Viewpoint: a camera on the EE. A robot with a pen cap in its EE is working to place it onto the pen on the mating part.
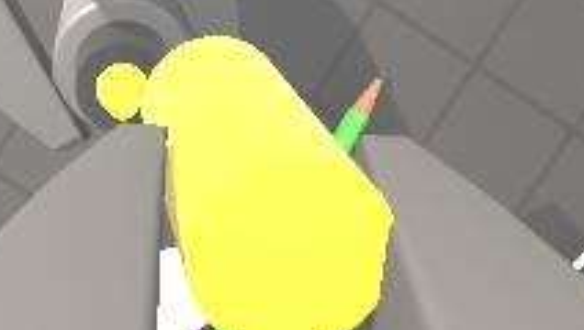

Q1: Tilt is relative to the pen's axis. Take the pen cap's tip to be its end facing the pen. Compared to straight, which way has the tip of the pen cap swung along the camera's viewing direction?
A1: Away from the camera
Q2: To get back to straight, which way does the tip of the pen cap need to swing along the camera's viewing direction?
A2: Toward the camera
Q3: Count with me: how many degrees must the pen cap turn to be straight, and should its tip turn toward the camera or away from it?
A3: 4 degrees, toward the camera.
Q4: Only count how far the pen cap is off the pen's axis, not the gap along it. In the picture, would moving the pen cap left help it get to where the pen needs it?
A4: Yes
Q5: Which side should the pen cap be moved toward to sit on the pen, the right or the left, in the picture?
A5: left
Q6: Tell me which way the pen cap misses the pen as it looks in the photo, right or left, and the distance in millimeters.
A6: Right, 12 millimeters
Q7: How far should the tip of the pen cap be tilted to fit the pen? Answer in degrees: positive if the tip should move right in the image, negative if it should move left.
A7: +4°
